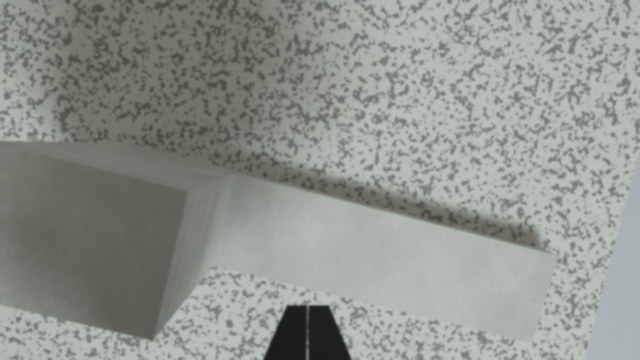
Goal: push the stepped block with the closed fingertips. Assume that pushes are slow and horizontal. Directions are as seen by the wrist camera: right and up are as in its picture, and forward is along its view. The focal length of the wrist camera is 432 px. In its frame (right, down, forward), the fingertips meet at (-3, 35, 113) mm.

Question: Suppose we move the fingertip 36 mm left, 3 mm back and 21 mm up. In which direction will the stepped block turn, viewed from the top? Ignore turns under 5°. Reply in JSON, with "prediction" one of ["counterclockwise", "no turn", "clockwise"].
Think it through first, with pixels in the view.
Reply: The push goes from (307, 314) to (166, 236).
In the view, it goes mostly left.
The center of mass is at (223, 230). Projected to the push's height, it's at (199, 254).
The push's line passes through the center of mass.
Pushing left, through the center of mass, slides it with almost no turn.
Answer: {"prediction": "no turn"}

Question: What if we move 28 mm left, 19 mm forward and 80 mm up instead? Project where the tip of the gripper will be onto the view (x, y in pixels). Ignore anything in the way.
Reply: (219, 33)

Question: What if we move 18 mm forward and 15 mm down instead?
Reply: (309, 345)

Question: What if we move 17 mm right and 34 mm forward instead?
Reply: (361, 283)

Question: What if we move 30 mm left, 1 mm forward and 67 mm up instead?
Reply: (195, 59)

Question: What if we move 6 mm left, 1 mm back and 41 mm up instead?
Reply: (283, 157)

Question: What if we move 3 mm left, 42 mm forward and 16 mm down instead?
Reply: (303, 323)
